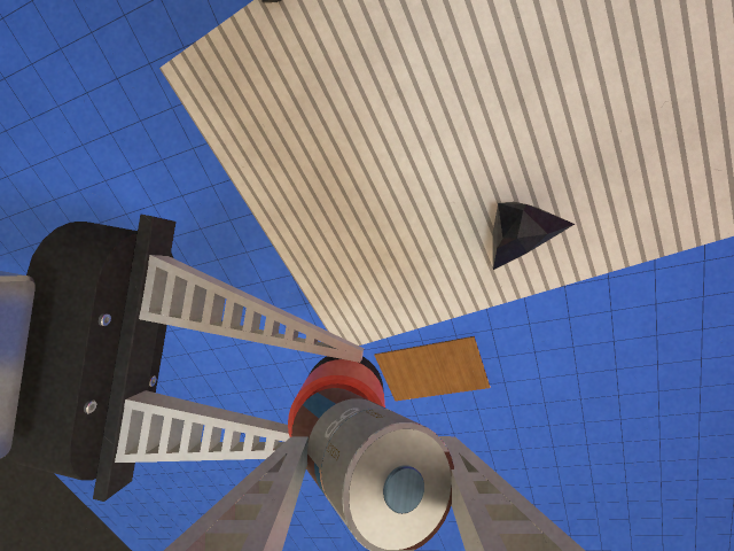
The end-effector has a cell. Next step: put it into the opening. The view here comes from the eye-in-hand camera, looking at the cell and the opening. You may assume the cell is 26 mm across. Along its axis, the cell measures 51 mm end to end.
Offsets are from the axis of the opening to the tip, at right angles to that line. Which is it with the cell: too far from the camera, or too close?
Too close to the camera, 1.7 mm.
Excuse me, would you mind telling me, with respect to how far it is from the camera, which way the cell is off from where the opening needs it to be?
Too near the camera
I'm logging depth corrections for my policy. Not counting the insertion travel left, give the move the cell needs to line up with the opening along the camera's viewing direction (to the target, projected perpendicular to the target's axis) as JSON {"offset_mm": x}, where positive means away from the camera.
{"offset_mm": 1.7}
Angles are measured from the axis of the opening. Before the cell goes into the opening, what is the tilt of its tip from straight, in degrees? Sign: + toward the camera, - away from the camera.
-13°
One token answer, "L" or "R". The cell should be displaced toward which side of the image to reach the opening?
R
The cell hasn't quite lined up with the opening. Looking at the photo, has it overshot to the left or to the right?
It has overshot to the left.
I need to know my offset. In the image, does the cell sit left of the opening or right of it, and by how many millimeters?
Left of it, 1.3 mm
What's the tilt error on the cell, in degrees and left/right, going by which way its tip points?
20° left
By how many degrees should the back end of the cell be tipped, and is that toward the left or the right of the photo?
20°, toward the left.
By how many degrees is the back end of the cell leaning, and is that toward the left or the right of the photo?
20°, toward the right.
